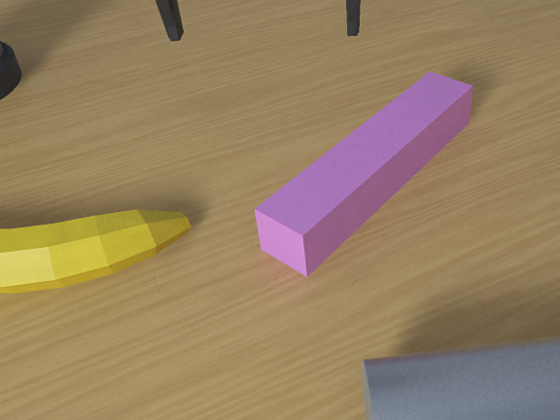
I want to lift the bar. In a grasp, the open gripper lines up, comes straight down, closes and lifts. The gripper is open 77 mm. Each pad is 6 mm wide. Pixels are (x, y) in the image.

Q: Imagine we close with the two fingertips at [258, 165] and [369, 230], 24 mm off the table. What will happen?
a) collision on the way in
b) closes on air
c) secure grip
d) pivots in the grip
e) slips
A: c
